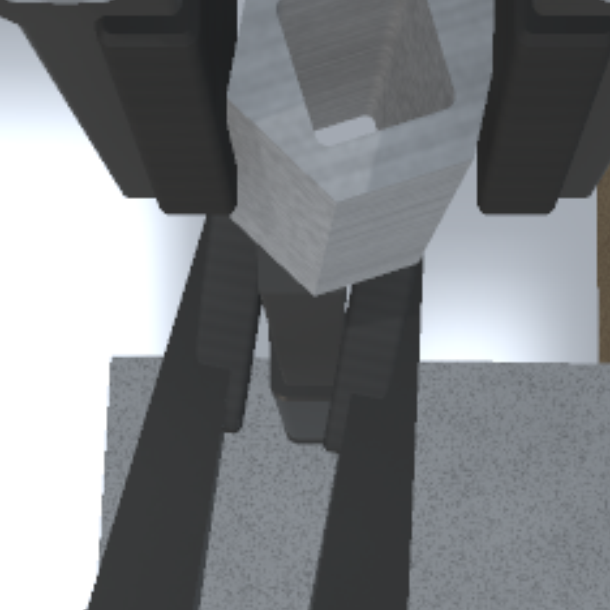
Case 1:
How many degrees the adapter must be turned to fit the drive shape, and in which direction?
18° clockwise

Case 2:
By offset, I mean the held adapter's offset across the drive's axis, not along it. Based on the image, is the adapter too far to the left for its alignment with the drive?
No

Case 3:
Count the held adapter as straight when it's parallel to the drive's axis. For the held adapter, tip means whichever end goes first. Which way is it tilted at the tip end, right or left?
left
